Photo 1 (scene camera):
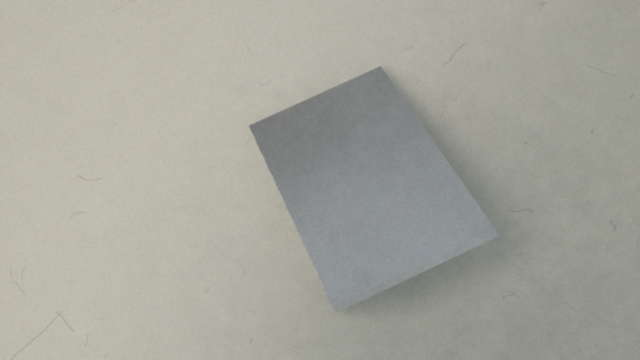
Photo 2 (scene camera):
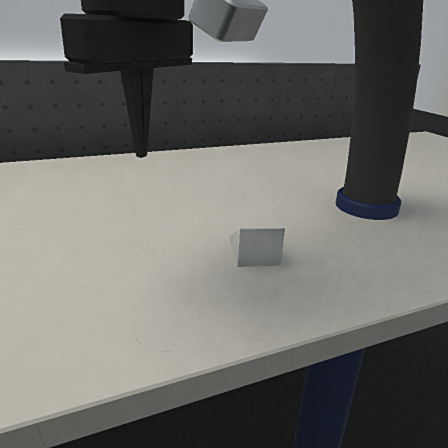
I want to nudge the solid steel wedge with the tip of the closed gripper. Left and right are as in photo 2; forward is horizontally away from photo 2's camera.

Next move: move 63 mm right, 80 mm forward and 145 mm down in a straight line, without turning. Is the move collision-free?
No
